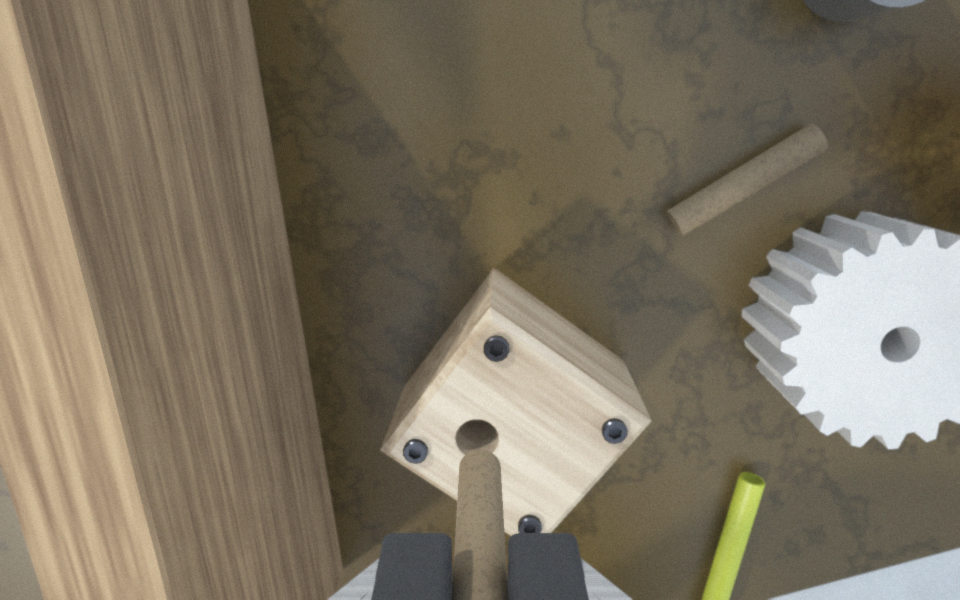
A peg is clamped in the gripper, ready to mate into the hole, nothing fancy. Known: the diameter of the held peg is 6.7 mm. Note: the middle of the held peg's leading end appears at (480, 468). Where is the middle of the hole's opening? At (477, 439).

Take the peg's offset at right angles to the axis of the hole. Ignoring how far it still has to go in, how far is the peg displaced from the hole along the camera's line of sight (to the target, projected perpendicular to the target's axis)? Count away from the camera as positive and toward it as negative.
-8 mm
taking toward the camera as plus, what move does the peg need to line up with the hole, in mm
-8 mm
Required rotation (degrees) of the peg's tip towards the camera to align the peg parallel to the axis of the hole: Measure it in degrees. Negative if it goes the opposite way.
-1.1
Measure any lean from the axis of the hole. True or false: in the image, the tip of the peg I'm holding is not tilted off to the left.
False
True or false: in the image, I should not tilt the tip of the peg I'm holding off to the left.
True
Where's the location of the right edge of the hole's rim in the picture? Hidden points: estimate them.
(498, 441)
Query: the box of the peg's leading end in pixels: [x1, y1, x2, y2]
[459, 449, 500, 486]
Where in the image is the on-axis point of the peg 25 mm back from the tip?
(480, 578)
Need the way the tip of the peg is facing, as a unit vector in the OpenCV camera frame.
[0.00, -0.30, 0.95]
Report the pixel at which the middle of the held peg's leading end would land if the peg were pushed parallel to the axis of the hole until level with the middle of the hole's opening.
(485, 403)
